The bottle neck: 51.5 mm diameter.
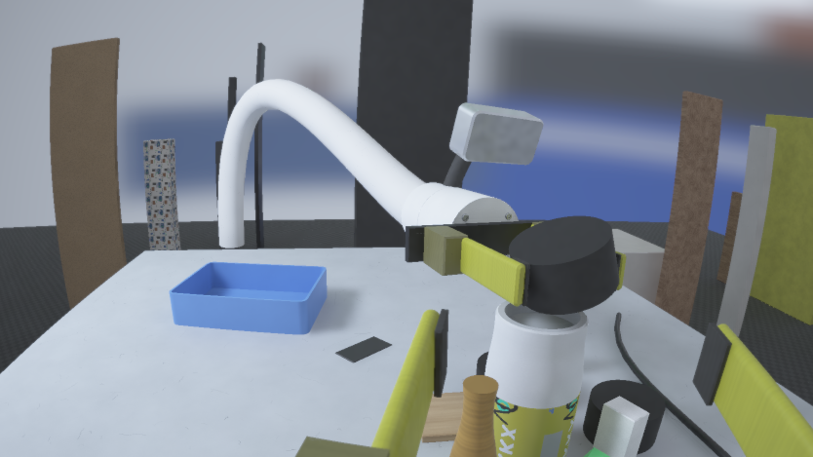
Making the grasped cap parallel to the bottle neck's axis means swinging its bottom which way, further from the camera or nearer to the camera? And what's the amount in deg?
13.6° nearer
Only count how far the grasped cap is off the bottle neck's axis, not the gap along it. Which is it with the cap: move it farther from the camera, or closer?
Move it closer to the camera, 6 mm.
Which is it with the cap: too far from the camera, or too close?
Too far from the camera, 6 mm.
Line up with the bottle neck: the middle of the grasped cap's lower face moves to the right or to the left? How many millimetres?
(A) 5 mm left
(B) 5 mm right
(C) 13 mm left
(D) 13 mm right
C
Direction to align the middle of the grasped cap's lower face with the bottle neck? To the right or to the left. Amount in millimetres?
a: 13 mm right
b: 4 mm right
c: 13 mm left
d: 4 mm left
c
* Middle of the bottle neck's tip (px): (542, 313)
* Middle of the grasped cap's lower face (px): (569, 285)
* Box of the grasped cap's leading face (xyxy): [520, 260, 619, 315]
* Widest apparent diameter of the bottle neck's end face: 89 px
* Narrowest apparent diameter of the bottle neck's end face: 34 px
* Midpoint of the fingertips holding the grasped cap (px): (576, 279)
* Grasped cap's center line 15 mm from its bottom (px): (564, 261)
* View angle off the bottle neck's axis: 68.0°
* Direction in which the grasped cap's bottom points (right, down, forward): [0.28, 0.88, 0.39]
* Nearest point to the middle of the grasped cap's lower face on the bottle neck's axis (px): (546, 286)
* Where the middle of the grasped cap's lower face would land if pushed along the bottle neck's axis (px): (565, 311)
